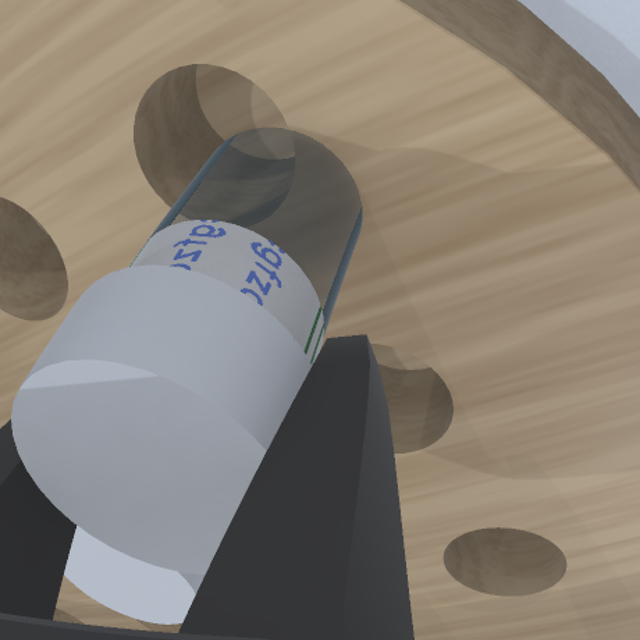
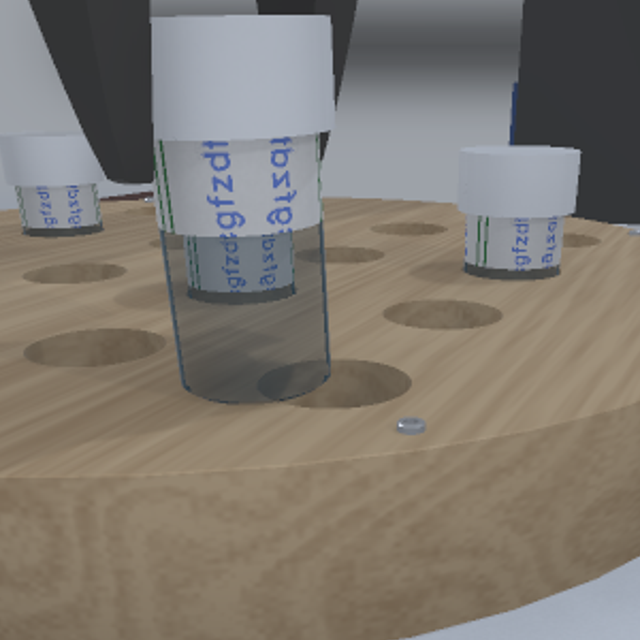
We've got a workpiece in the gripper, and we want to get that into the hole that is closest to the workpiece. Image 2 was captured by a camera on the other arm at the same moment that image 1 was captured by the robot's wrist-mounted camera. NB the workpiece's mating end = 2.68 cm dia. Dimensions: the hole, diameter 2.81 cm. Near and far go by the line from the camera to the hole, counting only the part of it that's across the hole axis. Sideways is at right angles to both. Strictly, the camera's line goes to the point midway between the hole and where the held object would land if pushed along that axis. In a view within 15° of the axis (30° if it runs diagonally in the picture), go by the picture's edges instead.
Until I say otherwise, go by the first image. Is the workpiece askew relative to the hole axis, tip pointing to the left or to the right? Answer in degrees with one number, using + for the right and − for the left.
-1

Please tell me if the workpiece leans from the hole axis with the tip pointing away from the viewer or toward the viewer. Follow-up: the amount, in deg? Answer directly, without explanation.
away, 2°

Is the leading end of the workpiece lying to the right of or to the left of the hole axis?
right

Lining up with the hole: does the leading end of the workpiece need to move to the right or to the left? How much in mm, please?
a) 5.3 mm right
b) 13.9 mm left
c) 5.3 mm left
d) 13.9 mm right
b
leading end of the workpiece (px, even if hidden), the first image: (281, 204)
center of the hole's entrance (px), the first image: (211, 150)
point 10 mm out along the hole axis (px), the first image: (185, 182)
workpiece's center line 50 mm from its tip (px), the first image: (164, 440)
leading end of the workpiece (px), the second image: (257, 379)
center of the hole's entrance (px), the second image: (334, 382)
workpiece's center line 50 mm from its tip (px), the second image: (226, 63)
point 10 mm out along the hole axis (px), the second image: (332, 327)
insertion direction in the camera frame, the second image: [0.00, 0.88, 0.48]
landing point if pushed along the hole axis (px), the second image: (257, 383)
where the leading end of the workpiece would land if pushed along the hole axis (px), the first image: (282, 202)

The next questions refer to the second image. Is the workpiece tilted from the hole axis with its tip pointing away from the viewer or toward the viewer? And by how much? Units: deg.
away, 2°

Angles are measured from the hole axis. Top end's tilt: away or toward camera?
toward
